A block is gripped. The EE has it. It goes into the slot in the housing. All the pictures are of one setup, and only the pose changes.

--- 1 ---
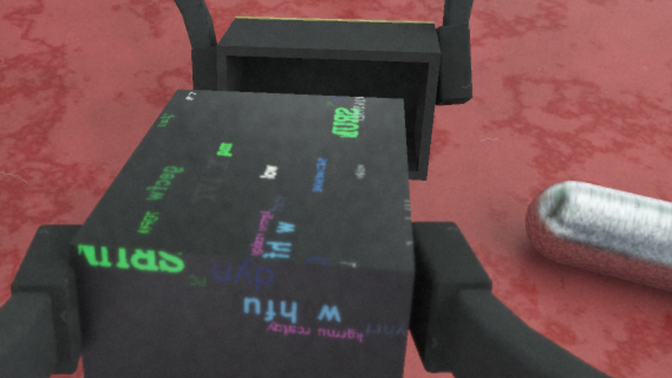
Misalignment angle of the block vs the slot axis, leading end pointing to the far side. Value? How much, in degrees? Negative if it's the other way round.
0
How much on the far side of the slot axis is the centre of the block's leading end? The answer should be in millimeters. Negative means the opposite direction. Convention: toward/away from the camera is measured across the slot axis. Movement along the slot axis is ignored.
0
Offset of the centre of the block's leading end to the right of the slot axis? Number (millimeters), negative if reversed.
-6
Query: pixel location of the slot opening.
x=323, y=114
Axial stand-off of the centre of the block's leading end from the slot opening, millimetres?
27 mm

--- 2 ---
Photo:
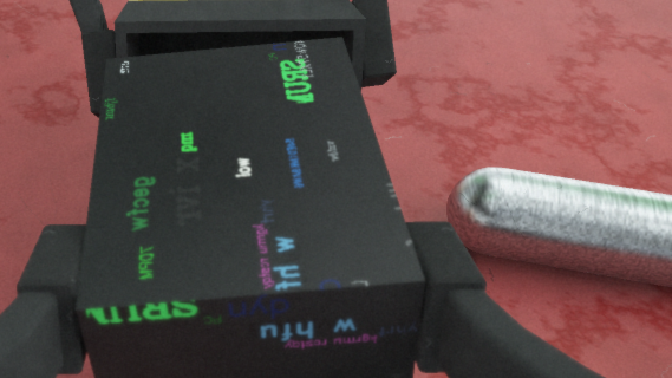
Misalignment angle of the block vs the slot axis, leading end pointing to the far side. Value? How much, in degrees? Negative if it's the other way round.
-17
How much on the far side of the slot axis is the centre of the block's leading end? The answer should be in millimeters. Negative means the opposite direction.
0
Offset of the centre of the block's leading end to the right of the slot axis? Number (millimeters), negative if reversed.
-2
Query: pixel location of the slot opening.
x=239, y=95
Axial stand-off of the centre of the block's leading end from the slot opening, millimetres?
7 mm

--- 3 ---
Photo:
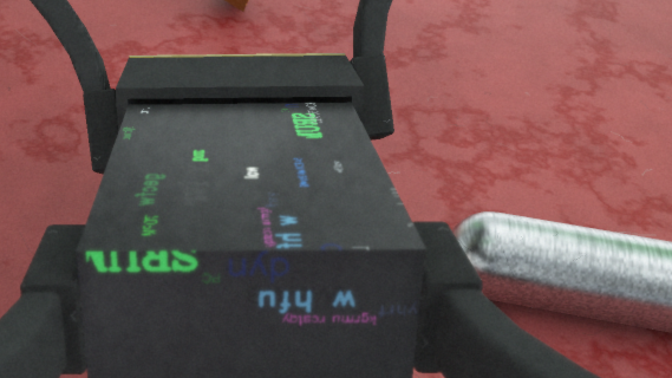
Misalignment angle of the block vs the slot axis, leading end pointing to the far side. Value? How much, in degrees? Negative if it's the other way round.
0
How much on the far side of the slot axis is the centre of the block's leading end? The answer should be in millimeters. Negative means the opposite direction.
0
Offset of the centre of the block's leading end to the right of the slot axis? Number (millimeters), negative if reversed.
0
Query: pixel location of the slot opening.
x=239, y=158
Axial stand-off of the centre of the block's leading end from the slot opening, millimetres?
2 mm

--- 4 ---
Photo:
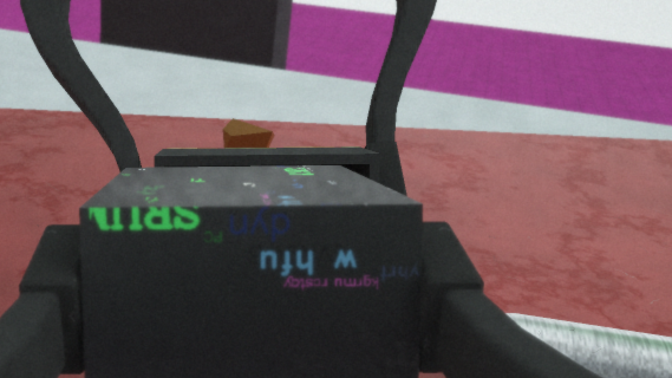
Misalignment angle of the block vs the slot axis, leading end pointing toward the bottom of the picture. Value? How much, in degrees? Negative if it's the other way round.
0
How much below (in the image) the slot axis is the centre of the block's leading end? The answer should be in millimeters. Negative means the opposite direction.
-1
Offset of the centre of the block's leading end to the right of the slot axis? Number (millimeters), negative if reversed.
-7
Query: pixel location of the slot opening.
x=266, y=223
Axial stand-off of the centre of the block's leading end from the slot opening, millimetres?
Can't tell exactly when looking along the axis: probably 0 to 15 mm. A look from the side would help.

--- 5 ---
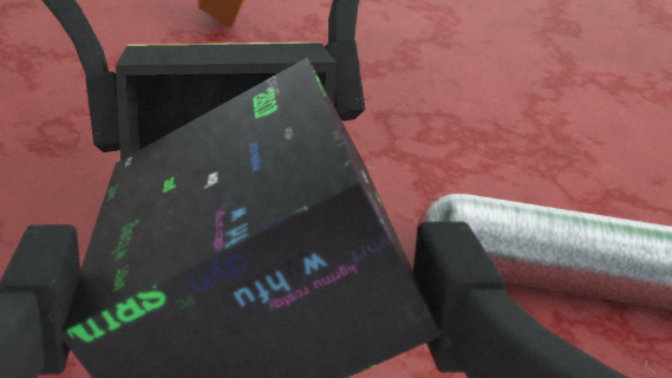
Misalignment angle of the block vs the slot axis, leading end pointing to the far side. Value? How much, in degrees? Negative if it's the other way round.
-3
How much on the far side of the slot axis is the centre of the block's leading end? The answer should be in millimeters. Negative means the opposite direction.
1
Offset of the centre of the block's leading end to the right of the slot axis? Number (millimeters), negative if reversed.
2
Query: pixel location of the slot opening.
x=226, y=129
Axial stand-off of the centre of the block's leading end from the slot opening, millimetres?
23 mm

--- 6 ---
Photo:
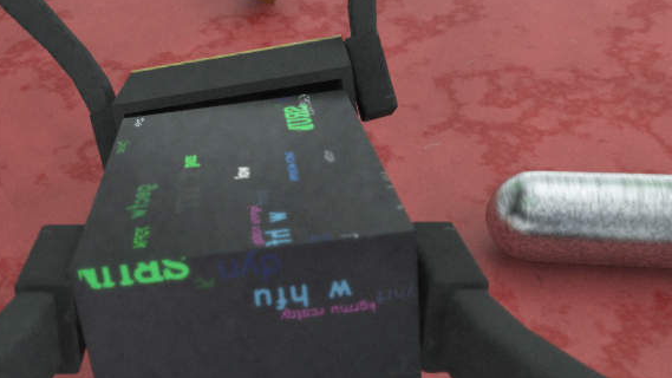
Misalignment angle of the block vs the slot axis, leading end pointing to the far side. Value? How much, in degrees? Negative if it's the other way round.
1
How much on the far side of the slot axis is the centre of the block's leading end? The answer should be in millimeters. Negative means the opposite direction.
0
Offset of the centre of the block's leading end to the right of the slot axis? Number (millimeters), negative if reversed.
0
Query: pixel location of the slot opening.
x=241, y=155
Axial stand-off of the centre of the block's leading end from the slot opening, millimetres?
5 mm
